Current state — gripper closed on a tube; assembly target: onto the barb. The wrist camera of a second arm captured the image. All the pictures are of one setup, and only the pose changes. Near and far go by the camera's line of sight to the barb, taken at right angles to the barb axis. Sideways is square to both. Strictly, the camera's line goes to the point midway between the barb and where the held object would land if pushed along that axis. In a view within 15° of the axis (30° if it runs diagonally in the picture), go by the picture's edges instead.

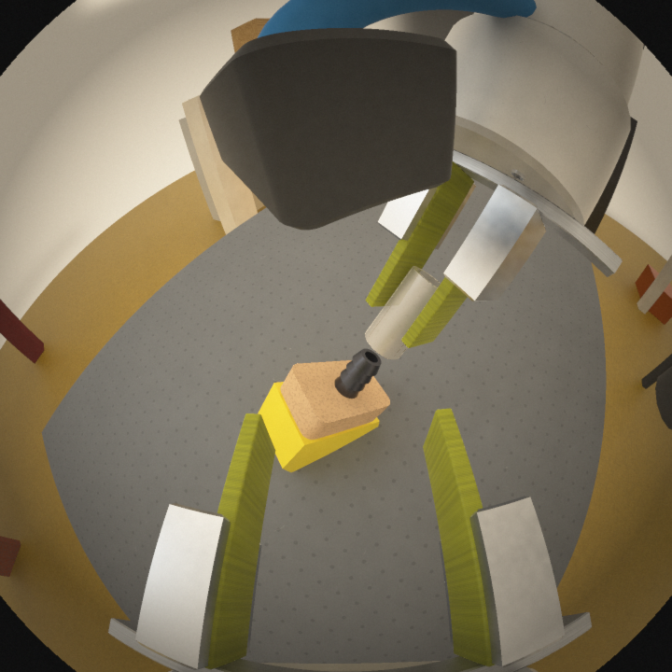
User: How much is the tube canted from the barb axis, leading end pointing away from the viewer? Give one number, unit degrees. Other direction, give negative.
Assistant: 0
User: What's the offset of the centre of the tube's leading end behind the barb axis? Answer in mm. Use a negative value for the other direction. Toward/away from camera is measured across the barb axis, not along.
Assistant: -1.7
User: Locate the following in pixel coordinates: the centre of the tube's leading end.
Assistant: (382, 344)
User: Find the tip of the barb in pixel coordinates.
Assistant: (371, 357)
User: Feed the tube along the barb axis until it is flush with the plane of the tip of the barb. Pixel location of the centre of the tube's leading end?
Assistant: (371, 358)

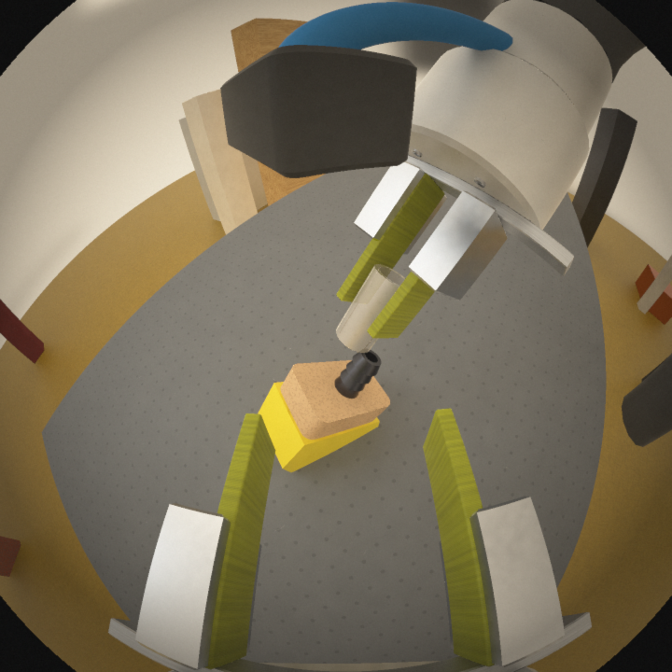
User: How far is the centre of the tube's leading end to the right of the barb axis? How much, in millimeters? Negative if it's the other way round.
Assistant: -14.0
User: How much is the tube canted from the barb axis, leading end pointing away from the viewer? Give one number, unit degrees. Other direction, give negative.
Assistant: 3
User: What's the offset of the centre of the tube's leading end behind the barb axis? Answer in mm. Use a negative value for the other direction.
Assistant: 3.1
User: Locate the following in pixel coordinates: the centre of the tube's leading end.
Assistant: (353, 338)
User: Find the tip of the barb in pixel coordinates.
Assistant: (371, 357)
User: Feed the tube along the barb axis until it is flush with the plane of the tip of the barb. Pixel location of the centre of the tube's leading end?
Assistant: (352, 339)

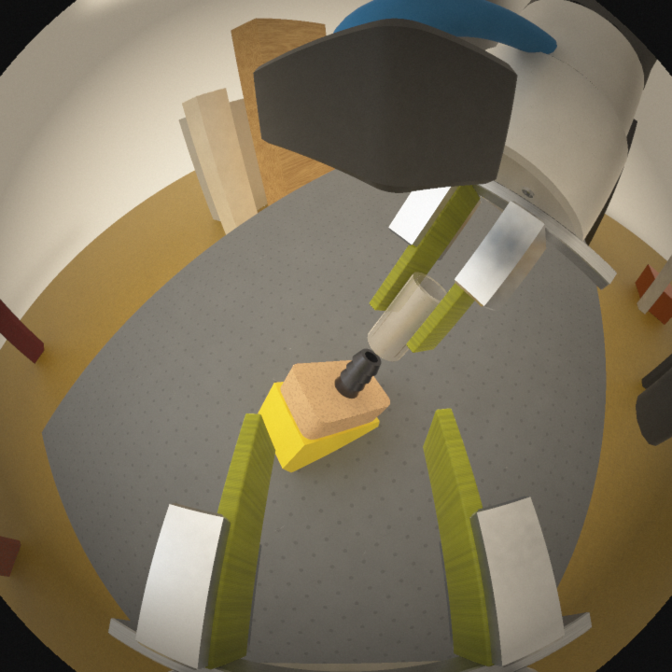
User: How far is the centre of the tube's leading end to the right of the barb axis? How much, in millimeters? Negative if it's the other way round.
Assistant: 1.7
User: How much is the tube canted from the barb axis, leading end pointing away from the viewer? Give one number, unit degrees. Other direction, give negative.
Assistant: 11
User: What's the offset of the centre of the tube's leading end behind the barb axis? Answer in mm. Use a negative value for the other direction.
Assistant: 3.2
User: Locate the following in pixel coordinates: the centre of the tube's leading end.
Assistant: (384, 345)
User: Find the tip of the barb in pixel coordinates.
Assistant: (371, 357)
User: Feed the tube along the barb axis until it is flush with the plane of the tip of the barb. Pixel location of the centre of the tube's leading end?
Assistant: (375, 356)

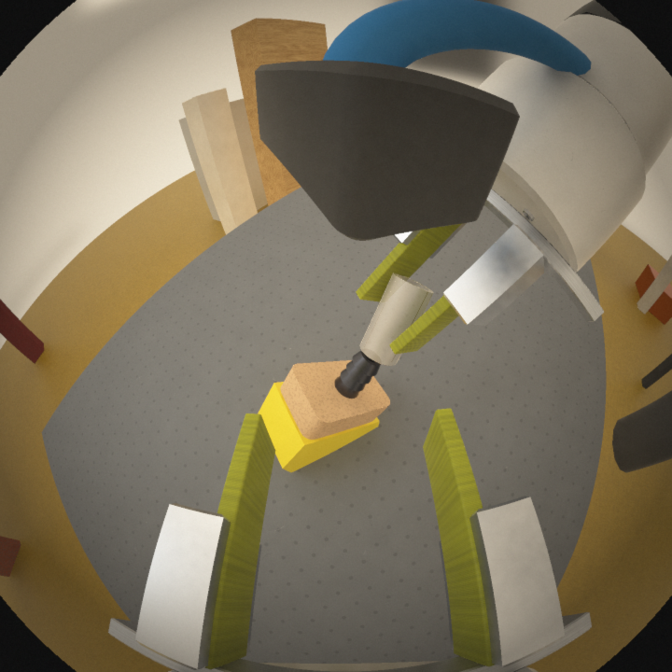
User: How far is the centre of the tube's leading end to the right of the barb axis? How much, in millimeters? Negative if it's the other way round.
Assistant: 1.8
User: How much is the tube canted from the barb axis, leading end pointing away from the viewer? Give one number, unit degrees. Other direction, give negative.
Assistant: -4
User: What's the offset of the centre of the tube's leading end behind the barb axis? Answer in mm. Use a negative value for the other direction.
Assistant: -0.3
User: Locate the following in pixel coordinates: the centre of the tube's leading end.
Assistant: (378, 353)
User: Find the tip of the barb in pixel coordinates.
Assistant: (371, 357)
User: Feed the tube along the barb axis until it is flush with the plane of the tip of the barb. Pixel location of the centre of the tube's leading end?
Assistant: (373, 359)

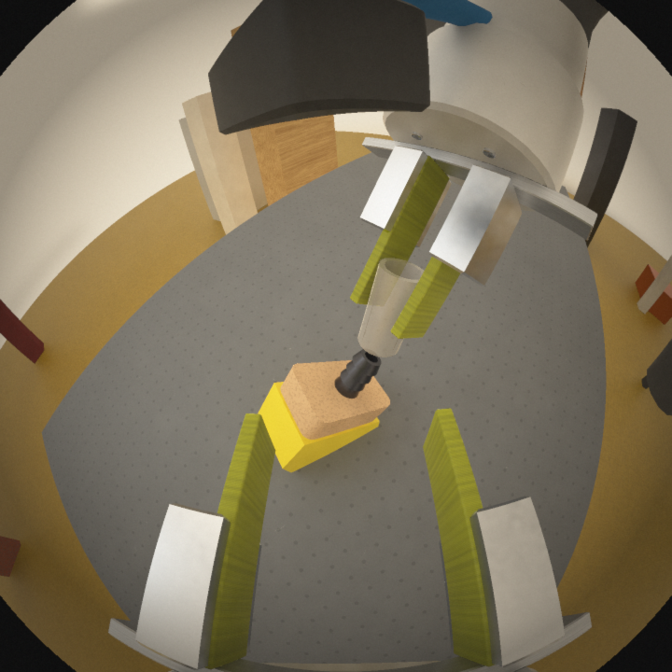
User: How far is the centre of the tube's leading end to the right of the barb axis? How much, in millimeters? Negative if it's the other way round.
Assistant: -1.8
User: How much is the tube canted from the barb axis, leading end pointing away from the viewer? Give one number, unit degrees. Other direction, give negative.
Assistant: 14
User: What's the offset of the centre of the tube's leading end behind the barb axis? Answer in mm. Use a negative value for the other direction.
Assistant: -3.6
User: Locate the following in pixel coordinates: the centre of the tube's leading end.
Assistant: (378, 342)
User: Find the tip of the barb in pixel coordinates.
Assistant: (371, 357)
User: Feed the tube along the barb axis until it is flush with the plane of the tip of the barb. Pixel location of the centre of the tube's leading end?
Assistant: (366, 357)

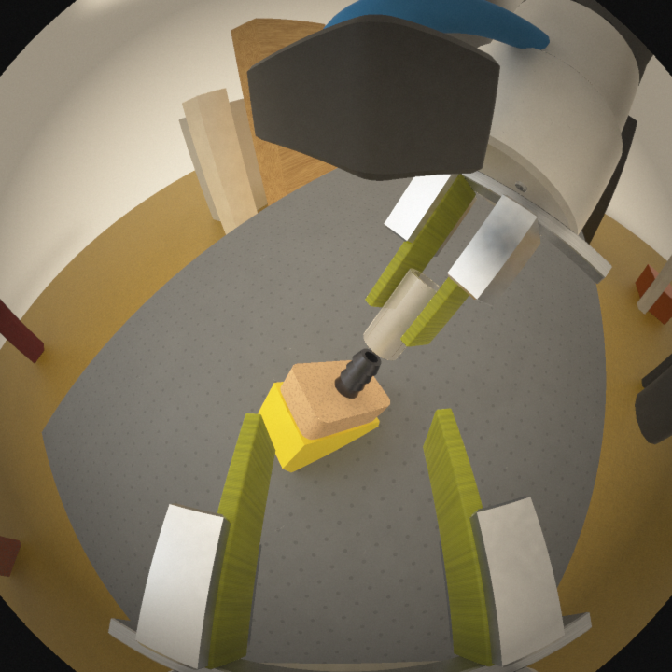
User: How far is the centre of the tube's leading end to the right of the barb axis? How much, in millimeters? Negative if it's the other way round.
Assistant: 0.0
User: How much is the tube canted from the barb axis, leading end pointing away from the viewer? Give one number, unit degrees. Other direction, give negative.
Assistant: 0
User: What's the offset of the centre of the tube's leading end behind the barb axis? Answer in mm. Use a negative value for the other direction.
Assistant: 0.0
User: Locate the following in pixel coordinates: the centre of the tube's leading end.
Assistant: (380, 345)
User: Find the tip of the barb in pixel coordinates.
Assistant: (371, 357)
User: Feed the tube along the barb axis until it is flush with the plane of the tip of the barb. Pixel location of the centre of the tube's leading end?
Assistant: (371, 357)

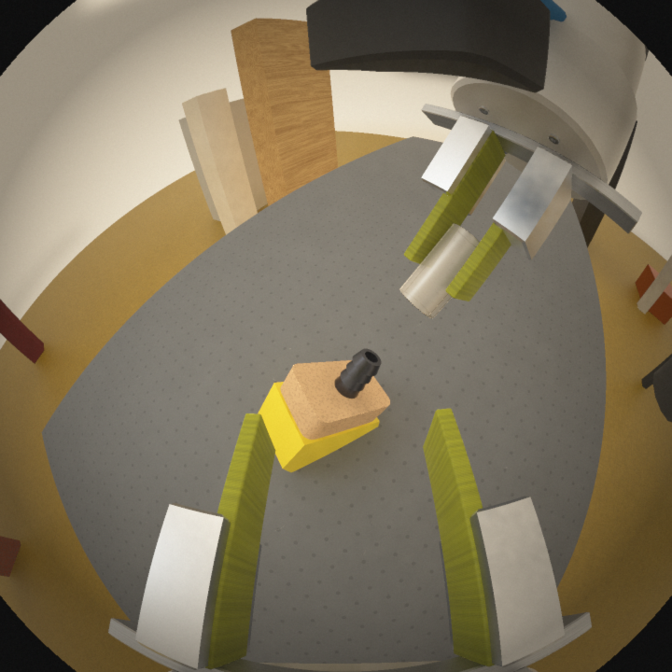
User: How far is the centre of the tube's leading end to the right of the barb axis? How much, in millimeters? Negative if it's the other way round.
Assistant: 1.3
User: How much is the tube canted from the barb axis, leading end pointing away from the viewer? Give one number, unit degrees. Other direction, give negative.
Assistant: -6
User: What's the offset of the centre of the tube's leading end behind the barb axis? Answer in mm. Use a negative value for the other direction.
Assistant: 2.7
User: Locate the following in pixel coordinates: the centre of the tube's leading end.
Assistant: (416, 303)
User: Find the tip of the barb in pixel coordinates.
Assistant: (371, 357)
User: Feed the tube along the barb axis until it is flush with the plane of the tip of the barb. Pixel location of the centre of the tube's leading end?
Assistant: (374, 356)

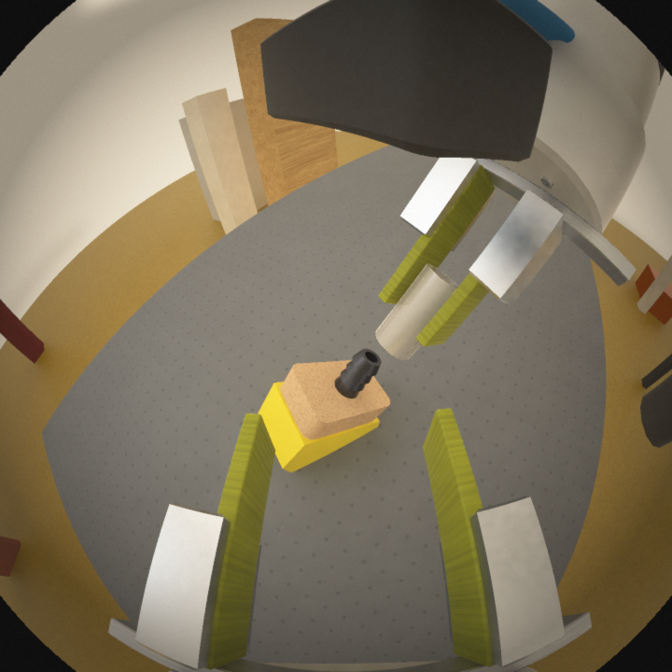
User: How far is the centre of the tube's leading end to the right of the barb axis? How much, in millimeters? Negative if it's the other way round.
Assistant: 4.6
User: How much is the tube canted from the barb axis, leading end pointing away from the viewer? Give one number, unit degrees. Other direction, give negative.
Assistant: 1
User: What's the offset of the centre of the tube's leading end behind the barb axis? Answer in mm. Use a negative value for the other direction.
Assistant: -3.6
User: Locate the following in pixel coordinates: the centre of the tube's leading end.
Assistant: (393, 344)
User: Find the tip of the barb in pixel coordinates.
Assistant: (371, 357)
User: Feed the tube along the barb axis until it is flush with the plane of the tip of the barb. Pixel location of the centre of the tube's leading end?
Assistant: (375, 365)
